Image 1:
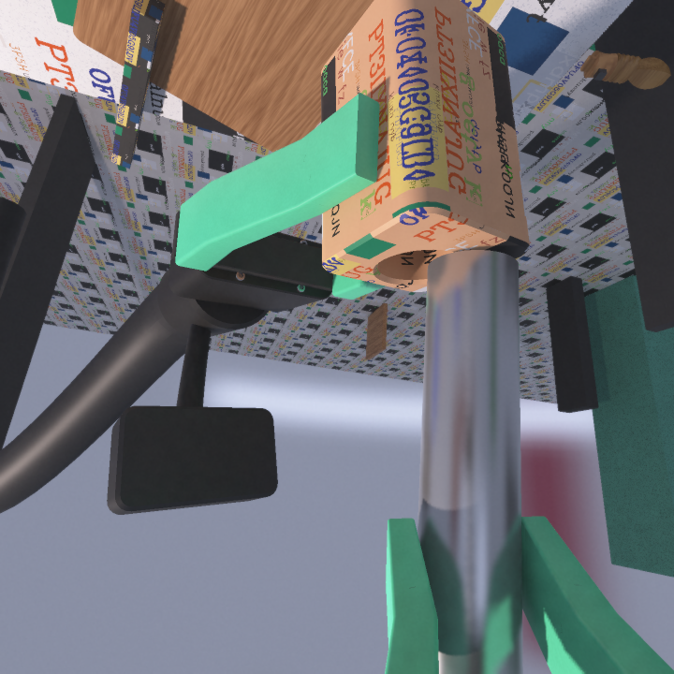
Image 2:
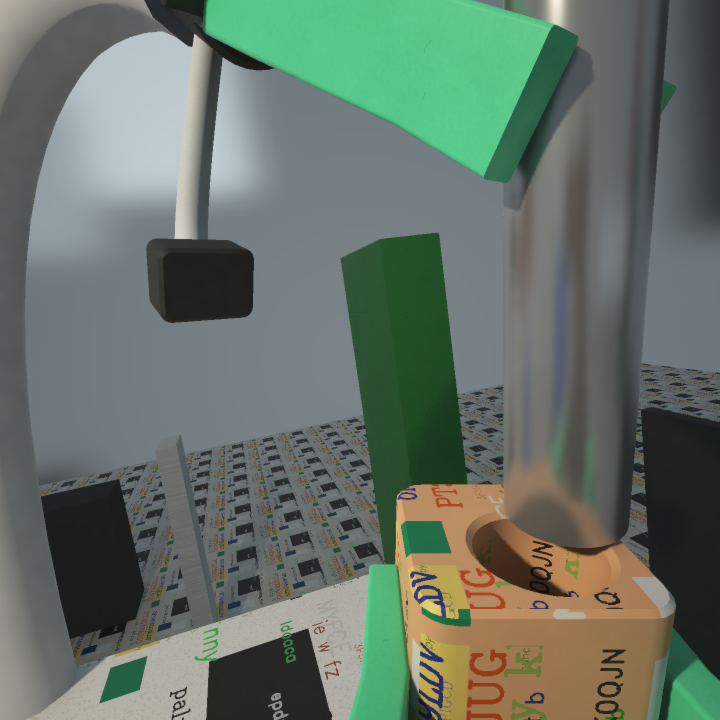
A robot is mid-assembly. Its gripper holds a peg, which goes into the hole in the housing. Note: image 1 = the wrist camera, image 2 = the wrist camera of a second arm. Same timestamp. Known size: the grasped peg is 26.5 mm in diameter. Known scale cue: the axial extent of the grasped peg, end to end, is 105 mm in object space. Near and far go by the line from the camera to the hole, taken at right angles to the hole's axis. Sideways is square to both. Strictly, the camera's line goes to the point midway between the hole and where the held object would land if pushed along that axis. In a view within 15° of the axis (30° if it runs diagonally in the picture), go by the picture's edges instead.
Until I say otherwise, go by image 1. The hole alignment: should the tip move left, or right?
Left
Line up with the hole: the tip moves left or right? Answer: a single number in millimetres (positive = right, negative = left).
-15.4
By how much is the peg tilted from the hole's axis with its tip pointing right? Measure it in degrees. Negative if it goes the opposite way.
5
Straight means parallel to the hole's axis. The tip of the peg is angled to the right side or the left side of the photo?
It is angled to the right side.
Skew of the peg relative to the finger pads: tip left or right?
Right
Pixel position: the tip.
(471, 268)
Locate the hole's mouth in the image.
(420, 269)
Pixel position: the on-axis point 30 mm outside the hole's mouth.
(425, 363)
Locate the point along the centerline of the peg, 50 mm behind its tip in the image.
(469, 435)
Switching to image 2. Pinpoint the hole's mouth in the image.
(538, 546)
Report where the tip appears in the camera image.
(563, 510)
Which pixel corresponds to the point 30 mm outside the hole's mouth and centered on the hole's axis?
(550, 408)
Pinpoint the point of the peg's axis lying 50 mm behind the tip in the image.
(570, 296)
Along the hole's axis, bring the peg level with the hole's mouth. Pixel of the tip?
(562, 516)
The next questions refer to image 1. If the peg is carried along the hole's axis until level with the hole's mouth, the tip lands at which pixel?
(471, 263)
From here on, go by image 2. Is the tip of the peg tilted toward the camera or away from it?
away
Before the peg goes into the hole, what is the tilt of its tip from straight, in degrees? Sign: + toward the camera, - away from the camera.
-5°
